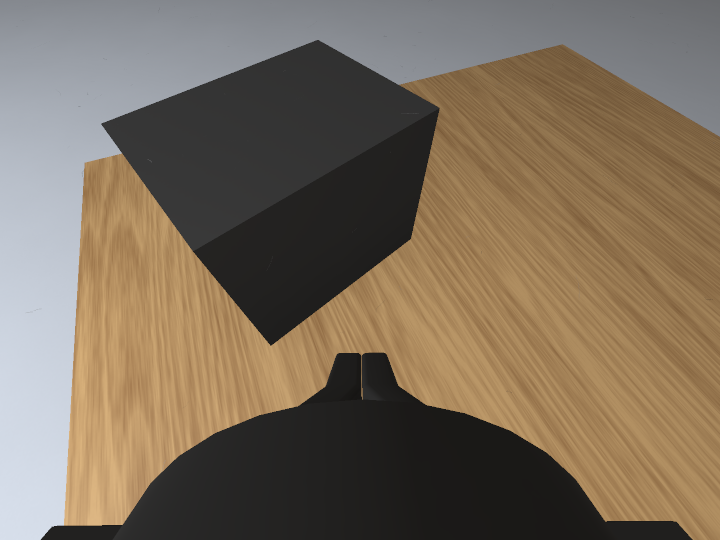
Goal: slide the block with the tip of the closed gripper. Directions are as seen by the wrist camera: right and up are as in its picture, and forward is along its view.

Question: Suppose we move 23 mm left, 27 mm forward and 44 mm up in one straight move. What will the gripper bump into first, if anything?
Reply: The block

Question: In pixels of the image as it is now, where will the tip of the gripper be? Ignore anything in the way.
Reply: [306, 256]

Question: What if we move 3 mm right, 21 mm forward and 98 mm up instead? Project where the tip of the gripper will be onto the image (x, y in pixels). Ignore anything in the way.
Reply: [369, 122]

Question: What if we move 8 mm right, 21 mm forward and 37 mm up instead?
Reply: [380, 272]

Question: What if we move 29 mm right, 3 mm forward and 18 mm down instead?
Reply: [446, 431]
